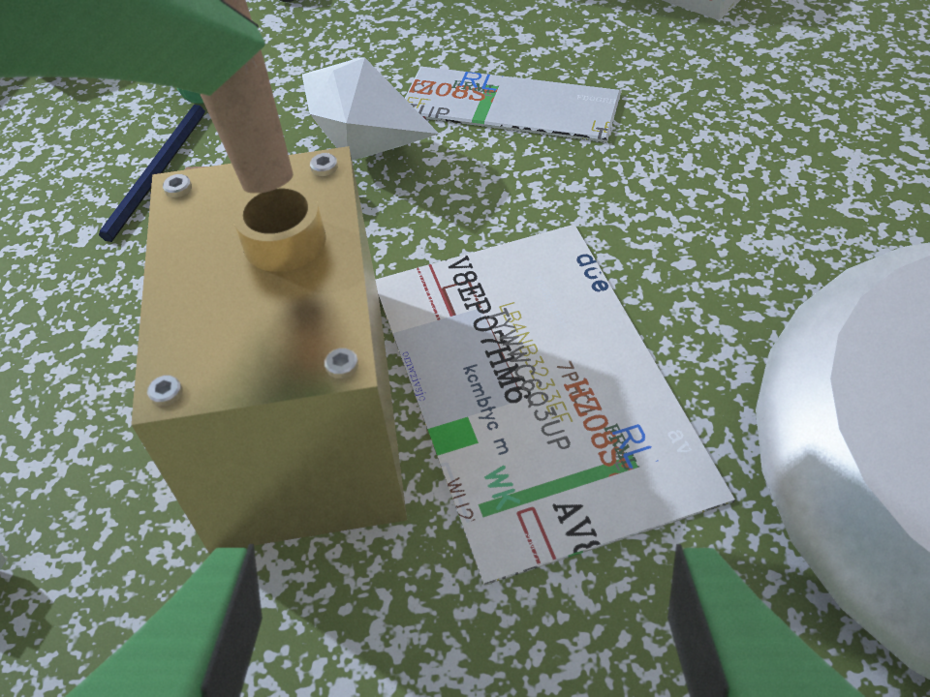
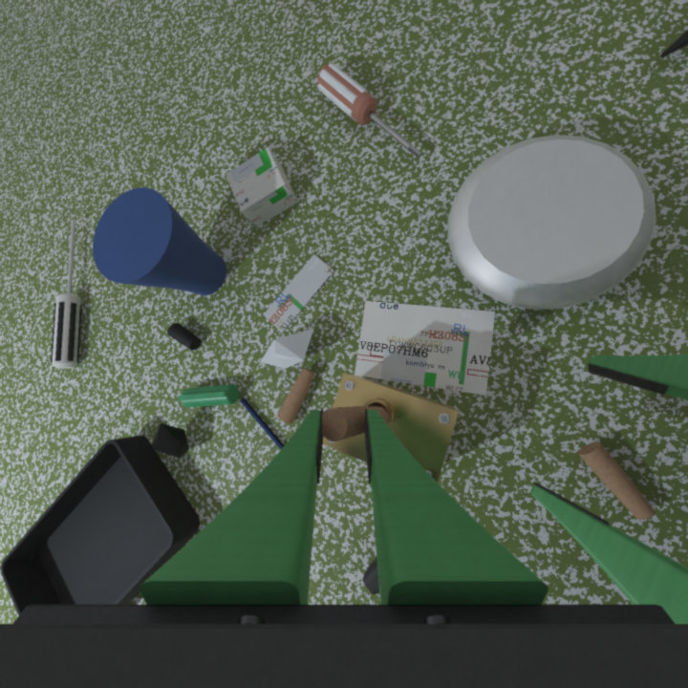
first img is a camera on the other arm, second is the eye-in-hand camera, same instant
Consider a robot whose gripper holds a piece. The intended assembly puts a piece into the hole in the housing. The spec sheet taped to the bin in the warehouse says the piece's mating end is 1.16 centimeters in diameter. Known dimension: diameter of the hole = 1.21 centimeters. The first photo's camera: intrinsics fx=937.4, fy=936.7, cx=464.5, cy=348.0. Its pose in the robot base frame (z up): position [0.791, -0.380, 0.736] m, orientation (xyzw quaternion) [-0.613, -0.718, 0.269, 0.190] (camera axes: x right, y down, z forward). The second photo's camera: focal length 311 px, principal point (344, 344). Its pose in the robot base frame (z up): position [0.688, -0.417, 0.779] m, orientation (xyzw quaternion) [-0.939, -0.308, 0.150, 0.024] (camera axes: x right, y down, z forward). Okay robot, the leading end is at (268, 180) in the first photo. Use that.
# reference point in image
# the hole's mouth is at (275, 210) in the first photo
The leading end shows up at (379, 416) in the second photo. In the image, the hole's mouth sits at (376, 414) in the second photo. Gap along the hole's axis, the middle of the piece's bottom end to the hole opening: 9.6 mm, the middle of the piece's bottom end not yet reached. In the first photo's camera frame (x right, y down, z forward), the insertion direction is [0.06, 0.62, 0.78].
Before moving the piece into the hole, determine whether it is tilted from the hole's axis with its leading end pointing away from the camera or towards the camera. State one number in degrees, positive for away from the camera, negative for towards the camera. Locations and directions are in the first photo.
-17
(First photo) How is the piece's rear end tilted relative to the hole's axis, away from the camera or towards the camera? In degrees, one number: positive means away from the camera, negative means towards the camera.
17
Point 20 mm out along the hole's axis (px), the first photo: (249, 122)
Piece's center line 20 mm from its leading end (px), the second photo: (358, 420)
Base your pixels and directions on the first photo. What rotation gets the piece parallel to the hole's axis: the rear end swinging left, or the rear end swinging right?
Right
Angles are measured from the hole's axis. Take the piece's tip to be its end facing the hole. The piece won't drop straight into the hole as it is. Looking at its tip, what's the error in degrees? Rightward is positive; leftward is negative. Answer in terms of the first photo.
+3°
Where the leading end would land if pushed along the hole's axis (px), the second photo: (382, 414)
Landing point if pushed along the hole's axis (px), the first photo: (279, 220)
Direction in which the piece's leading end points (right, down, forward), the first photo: [0.19, 0.79, 0.58]
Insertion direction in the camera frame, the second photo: [0.27, 0.14, 0.95]
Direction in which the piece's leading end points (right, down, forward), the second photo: [0.54, 0.12, 0.84]
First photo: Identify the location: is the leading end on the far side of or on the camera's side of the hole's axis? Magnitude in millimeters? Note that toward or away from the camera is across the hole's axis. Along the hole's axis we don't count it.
3 mm to the camera's side
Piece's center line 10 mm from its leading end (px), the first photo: (249, 127)
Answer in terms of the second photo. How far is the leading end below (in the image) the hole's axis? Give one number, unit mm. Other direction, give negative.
0
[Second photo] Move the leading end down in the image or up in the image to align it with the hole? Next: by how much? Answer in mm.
0 mm
